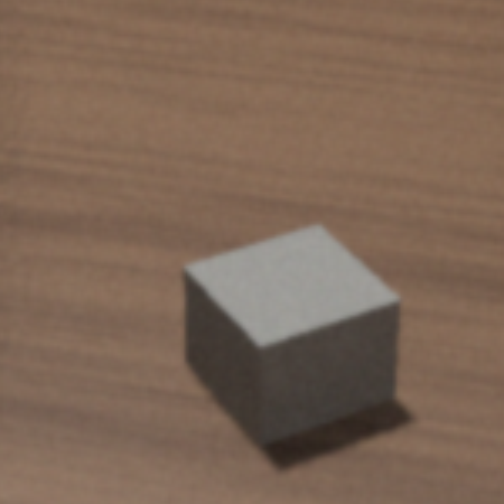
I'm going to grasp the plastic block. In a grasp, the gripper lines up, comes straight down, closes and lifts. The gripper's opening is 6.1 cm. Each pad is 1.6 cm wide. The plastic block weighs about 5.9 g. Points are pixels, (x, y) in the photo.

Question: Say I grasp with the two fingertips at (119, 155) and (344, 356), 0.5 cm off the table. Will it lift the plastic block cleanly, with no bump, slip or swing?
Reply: No.
